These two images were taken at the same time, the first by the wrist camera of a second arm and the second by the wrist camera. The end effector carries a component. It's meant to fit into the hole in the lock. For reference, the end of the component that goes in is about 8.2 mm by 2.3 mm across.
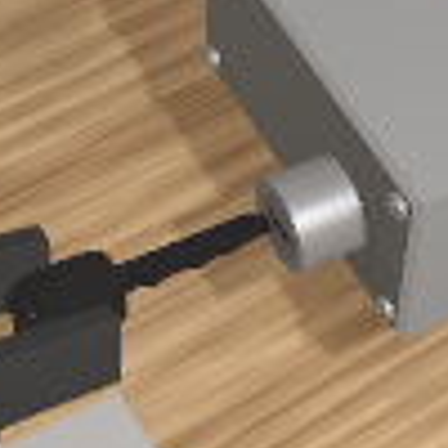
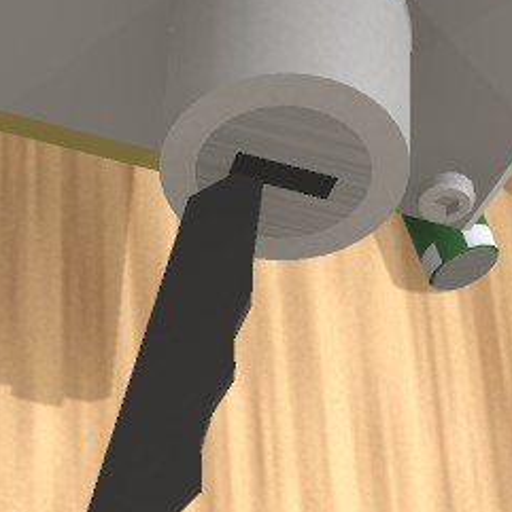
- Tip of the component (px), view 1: (269, 222)
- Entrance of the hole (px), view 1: (278, 226)
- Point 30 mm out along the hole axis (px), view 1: (140, 283)
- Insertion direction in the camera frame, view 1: [0.87, -0.39, 0.30]
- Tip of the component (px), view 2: (248, 184)
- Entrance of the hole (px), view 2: (282, 175)
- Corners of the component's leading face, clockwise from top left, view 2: (233, 172), (263, 180), (262, 196), (233, 189)
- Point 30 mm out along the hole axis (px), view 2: (266, 504)
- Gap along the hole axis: 1 mm
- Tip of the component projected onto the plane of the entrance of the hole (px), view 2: (248, 178)
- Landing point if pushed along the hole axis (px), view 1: (272, 221)

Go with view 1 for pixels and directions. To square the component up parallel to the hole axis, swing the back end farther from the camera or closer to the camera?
Closer

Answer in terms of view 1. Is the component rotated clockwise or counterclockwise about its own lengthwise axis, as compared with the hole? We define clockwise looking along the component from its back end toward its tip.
Counterclockwise

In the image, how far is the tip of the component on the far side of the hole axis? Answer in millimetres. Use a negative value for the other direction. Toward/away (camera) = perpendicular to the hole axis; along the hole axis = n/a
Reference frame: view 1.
2

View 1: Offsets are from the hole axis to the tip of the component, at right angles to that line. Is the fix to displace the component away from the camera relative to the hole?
No

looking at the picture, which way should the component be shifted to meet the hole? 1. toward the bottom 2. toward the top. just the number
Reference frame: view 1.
1

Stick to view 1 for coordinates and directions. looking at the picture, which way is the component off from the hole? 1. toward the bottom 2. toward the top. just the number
2
